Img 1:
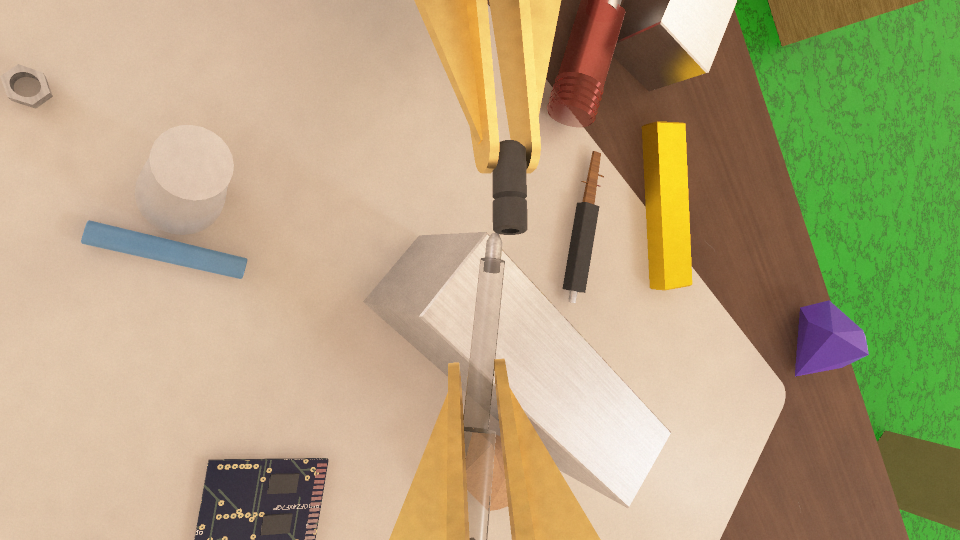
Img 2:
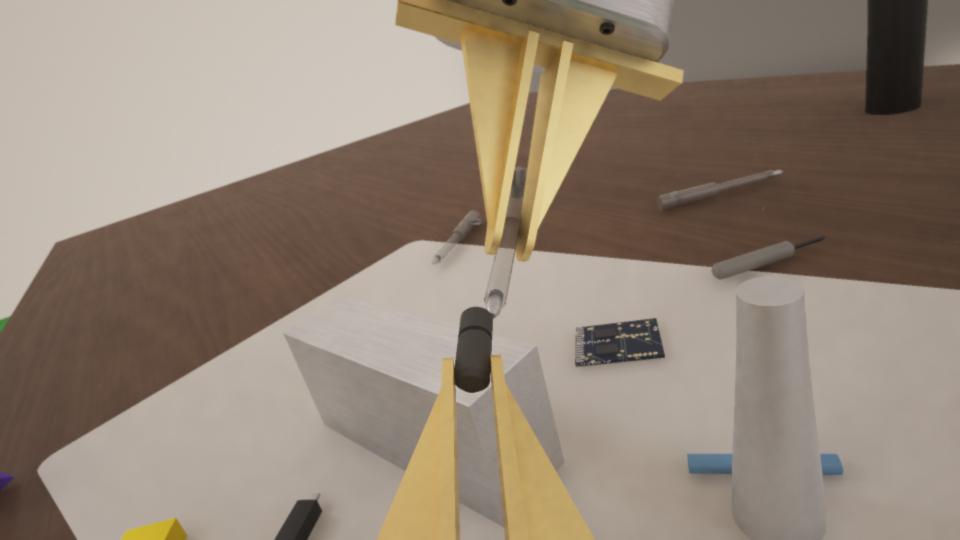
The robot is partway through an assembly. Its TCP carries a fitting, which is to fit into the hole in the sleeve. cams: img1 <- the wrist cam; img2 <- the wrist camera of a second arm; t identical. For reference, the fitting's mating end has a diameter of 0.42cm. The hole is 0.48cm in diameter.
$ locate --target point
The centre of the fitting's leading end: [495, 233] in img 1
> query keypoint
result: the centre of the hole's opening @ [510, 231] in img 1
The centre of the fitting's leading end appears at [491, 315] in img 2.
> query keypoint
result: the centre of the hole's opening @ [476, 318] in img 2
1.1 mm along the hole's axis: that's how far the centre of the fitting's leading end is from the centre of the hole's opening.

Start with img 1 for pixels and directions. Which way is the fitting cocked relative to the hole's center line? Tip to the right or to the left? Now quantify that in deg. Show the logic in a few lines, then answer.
Tip at [495, 233]
50 mm back along its center line: [474, 433]
If it were straight, that would be at [497, 435]
The difference has a component of 22.5 px to the left
At about 4.13 px/mm, that's 22.5 / 4.13 = 5.4 mm
Its rear end leans asin(5.4 / 50) = 6° that way, so its tip points to the right
Answer: 6° right
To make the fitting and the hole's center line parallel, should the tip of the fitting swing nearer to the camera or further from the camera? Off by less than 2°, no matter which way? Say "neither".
neither
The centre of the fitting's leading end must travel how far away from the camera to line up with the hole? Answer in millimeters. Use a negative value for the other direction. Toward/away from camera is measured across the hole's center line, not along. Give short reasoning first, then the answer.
Img 1: tip at [495, 233], hole at [510, 231]
Img 2: tip at [491, 315], hole at [476, 318]
Let g be the gap along the axis, d the offset away from img 1's camera, and s the offset to the right in img 1
s ≈ -3.9 mm
In img 1 it looks 0.7 mm out along the axis: 0.97 g + 0.26 d = 0.7
In img 2 it looks 1.0 mm out along the axis: 0.66 g - 0.72 d + 0.19 s = 1.0
Solving: g = 1.1 mm, d = -1.4 mm
Answer: +1.4
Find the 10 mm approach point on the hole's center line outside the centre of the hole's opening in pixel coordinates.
[510, 268]
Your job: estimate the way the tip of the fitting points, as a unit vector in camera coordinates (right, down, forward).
[0.10, -0.98, 0.17]
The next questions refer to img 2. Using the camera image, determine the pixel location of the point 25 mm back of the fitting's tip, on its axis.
[502, 266]
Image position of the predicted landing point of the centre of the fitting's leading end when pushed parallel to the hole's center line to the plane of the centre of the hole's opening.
[491, 318]
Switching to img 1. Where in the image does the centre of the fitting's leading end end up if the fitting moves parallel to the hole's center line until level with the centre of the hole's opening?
[495, 229]
